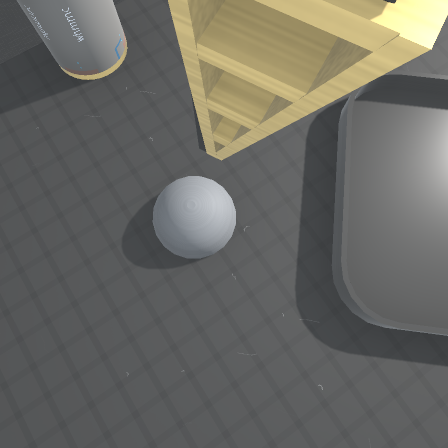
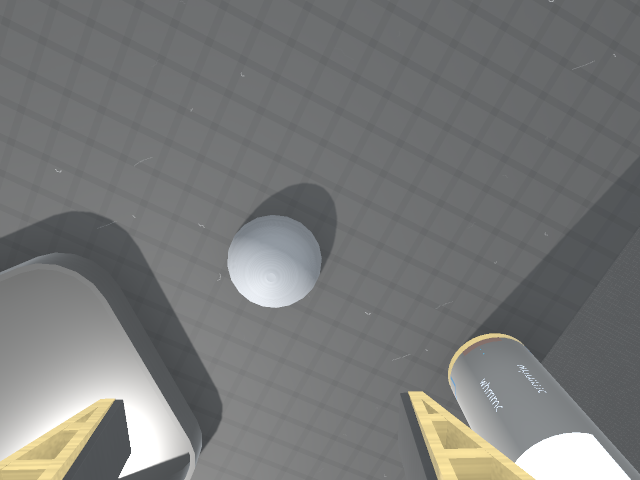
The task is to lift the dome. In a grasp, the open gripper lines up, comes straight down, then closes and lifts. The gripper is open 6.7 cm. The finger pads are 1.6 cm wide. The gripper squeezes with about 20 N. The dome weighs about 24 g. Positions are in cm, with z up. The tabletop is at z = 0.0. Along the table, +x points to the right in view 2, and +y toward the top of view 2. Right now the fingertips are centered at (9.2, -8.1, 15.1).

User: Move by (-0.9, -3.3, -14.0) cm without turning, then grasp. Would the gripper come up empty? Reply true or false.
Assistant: true
